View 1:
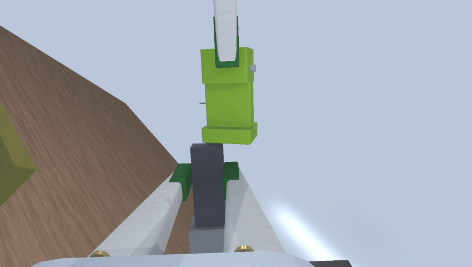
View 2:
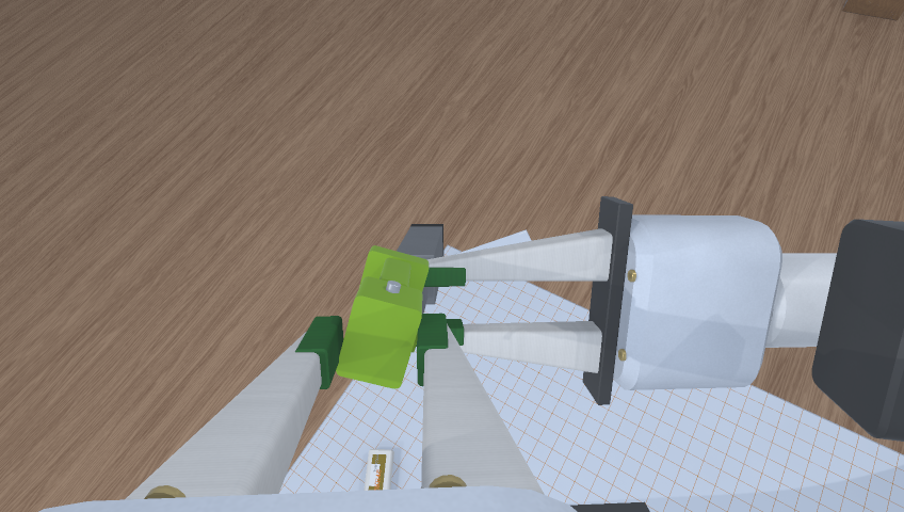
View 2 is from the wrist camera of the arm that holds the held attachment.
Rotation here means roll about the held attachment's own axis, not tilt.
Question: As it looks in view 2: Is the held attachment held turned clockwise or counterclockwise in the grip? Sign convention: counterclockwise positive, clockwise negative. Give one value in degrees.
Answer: -17

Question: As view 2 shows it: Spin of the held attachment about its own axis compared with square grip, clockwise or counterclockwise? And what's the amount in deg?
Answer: clockwise, 17 degrees

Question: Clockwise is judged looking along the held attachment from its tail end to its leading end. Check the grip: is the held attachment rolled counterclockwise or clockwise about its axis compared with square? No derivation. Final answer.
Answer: clockwise

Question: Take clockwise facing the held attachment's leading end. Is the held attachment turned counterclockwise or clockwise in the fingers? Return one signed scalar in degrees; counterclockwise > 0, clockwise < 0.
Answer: 17
